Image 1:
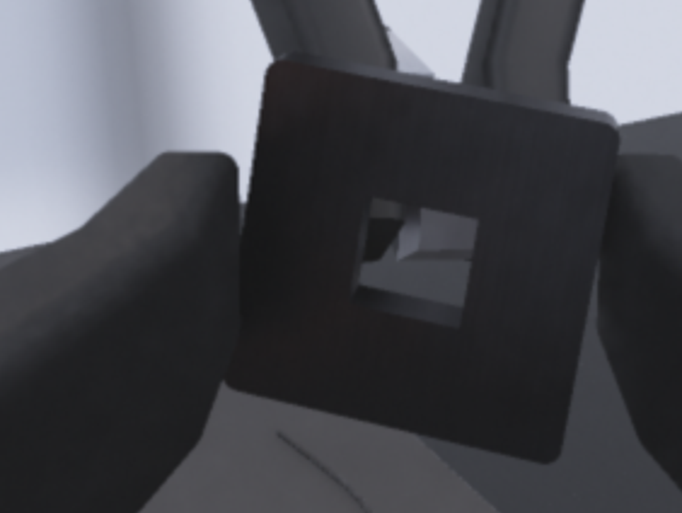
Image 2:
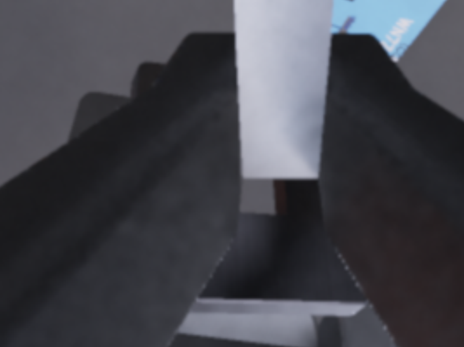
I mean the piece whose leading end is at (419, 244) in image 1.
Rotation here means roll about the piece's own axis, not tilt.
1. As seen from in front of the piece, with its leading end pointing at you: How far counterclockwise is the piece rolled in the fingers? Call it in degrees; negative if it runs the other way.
+9
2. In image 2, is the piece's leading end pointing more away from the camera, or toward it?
toward
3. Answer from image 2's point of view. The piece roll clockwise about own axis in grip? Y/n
no
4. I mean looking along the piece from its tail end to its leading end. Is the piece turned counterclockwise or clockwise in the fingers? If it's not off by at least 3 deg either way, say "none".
clockwise
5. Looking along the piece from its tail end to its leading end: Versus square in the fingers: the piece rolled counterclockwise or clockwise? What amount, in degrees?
clockwise, 9 deg
